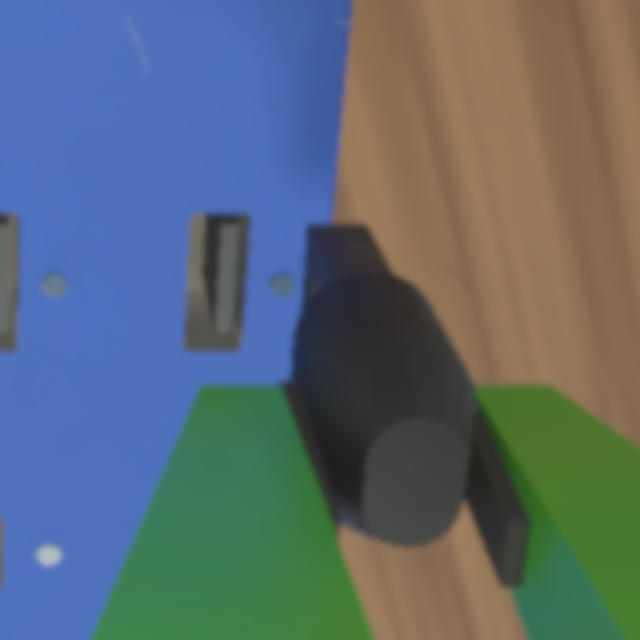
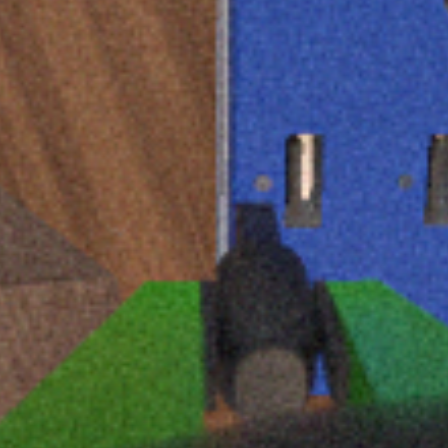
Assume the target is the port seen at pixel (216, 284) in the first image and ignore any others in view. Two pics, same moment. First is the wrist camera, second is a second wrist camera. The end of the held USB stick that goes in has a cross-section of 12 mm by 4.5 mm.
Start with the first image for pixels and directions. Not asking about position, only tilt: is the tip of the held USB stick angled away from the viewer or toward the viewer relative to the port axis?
away

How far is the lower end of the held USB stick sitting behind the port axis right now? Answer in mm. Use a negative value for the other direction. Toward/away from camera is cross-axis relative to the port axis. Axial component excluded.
-2

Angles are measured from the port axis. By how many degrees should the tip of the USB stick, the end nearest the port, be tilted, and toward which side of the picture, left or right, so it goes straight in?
2° to the right

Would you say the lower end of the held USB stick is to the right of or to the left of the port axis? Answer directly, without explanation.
right

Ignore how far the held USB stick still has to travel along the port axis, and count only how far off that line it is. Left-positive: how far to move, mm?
8 mm
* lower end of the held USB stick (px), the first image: [331, 297]
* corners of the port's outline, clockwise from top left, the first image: [190, 213], [251, 213], [241, 352], [182, 352]
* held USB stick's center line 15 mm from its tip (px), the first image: [368, 381]
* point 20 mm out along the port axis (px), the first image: [245, 403]
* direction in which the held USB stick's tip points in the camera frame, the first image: [-0.01, -0.42, 0.91]
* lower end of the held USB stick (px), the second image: [253, 249]
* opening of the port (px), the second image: [304, 182]
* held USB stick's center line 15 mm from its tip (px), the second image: [261, 311]
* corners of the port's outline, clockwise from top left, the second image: [286, 134], [324, 134], [321, 228], [283, 228]
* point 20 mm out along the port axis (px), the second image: [324, 238]
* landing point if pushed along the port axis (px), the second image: [247, 215]
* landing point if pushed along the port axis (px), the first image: [308, 234]
